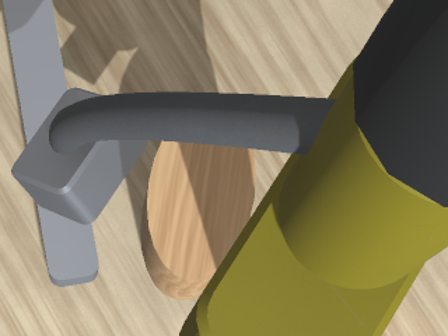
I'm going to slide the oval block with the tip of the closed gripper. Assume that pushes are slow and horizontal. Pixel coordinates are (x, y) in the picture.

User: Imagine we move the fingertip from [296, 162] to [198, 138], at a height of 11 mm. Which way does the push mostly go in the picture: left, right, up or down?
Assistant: left

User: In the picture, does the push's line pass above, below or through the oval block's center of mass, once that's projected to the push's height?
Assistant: Above it

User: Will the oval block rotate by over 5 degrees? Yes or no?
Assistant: Yes
